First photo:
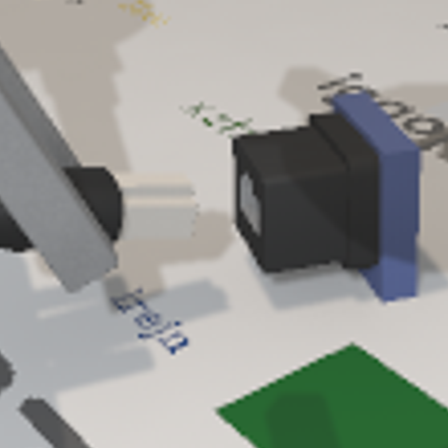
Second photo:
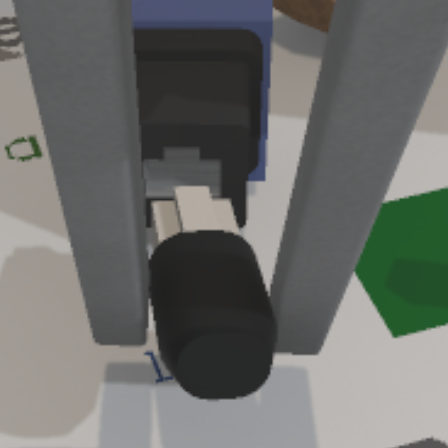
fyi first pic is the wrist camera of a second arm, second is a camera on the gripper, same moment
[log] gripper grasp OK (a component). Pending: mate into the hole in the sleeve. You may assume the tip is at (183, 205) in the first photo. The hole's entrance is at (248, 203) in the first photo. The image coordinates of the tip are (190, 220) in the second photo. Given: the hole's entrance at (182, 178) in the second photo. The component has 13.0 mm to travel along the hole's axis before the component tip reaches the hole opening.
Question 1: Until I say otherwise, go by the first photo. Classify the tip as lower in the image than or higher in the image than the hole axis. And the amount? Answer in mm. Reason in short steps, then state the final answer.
Tip at (183, 205), hole at (248, 203)
Gap along the axis ≈ 13.0 mm
Pushed straight in, it lands at (251, 195)
Its miss has a component of 8.3 px up in the image
Scale that way ≈ 5.35 px/mm
Offset = 8.3 / 5.35 = 1.6 mm
So: 1.6 mm higher

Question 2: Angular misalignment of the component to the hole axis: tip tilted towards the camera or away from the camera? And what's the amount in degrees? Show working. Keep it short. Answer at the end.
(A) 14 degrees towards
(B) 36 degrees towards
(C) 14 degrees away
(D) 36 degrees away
If it were straight, the component would be seen about 79° from end-on
It's seen about 65° from end-on
Its tail end leans 79 - 65 = 14° towards the camera, so its tip points away from the camera
So: C

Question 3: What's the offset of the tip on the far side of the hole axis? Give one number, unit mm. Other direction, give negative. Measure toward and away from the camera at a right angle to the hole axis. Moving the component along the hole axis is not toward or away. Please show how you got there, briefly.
The first photo: tip at (183, 205), hole at (248, 203)
The second photo: tip at (190, 220), hole at (182, 178)
Let g be the gap along the axis, d the offset away from the first photo's camera, and s the offset downward in the first photo
s ≈ -1.6 mm
In the first photo it looks 11.9 mm out along the axis: 0.97 g + 0.24 d = 11.9
In the second photo it looks 1.6 mm across the axis (right is positive): -0.83 d + 0.55 s = 1.6
Solving: g = 13.0 mm, d = -3.0 mm
So: -3.0

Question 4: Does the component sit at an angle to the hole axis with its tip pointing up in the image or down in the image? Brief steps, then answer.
Tip at (183, 205)
30 mm back along its center line: (27, 208)
If it were straight, that would be at (21, 231)
The difference has a component of 20.7 px up in the image
At about 5.72 px/mm, that's 20.7 / 5.72 = 3.6 mm
Its tail end leans asin(3.6 / 30) = 7° that way, so its tip points down in the image
So: down
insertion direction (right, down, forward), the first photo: [0.96, -0.11, 0.26]
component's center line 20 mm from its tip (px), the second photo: (206, 288)
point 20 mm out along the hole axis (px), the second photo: (176, 266)
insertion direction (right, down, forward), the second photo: [0.05, -0.82, 0.57]
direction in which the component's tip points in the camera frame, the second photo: [-0.10, -0.66, 0.74]
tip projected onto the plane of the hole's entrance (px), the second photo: (193, 164)

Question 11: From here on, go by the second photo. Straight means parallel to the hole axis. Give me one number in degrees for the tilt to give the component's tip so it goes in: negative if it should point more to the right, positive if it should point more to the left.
-8°

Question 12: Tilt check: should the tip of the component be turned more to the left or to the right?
right

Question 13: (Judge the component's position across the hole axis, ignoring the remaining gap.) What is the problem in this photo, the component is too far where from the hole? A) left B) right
B

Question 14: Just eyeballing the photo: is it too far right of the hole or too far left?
It's too far right.
